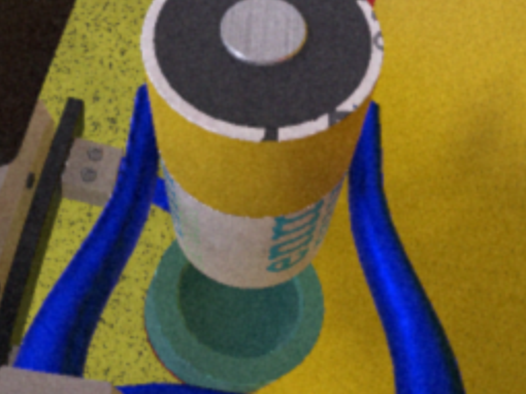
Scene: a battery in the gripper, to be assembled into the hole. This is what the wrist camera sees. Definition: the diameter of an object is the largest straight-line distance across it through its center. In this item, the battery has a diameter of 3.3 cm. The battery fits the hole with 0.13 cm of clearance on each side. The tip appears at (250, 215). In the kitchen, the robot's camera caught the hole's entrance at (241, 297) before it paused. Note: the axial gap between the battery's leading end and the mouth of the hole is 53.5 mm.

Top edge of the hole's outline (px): (243, 241)
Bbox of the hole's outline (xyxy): [180, 240, 300, 357]
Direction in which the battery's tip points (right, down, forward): [-0.08, 0.55, 0.83]
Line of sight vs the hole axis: 23°
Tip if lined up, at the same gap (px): (302, 225)
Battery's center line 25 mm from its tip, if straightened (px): (286, 159)
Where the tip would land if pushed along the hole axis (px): (201, 290)
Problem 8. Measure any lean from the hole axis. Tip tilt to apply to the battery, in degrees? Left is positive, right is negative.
+14°
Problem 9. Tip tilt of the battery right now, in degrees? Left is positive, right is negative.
-14°
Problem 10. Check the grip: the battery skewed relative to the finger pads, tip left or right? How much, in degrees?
0°
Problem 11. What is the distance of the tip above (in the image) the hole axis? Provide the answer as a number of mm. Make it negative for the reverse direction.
0.8
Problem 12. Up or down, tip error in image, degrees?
Up 2°
